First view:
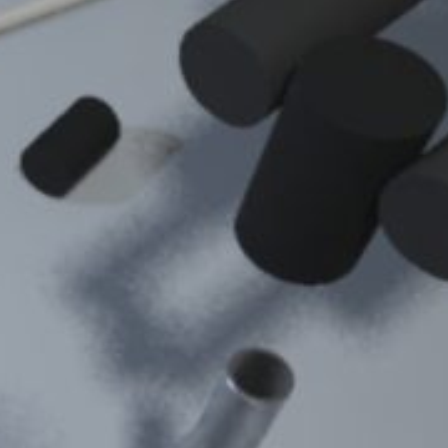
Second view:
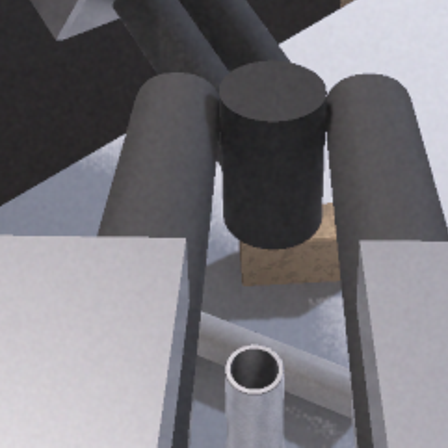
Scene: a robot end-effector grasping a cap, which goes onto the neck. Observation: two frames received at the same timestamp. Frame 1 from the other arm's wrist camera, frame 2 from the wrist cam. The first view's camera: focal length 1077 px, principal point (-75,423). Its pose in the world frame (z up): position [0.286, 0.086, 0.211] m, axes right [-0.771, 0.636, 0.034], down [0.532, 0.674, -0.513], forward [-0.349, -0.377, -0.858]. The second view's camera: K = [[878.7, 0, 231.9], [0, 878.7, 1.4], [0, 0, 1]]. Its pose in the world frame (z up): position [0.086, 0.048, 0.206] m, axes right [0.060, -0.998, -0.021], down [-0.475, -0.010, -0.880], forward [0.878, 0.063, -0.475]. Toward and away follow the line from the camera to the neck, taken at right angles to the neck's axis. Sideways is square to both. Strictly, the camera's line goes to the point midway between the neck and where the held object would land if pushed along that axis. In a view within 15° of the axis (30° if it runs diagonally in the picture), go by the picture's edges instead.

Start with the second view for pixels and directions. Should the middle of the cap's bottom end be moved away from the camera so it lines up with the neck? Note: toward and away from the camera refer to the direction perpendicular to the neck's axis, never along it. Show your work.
The second view: bottom at (272,215), neck at (254,368)
The first view: bottom at (296,237), neck at (260,374)
Let g be the gap along the axis, d the offset away from the second view's camera, and s the offset to the right in the second view
s ≈ 3.1 mm
In the second view it looks 22.3 mm out along the axis: 0.63 g + 0.78 d - 0.01 s = 22.3
In the first view it looks 16.9 mm out along the axis: 0.62 g - 0.75 d + 0.23 s = 16.9
Solving: g = 30.7 mm, d = 3.8 mm
=> no
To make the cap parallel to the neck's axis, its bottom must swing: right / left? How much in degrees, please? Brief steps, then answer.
Bottom at (272,215)
20 mm back along its center line: (272,111)
If it were straight, that would be at (272,111)
The difference has a component of 0.0 px left
At about 6.79 px/mm, that's 0.0 / 6.79 = 0.0 mm
Its rear end leans asin(0.0 / 20) = 0° that way
=> 0°
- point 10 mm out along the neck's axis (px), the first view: (282,335)
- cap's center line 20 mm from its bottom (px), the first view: (358,114)
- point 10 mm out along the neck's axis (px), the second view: (253,327)
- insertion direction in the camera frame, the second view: [0.02, 0.88, 0.48]
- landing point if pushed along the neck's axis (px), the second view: (272,350)
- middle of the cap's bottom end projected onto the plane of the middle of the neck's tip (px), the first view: (227,375)
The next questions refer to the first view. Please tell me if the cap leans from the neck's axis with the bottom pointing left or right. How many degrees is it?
0°
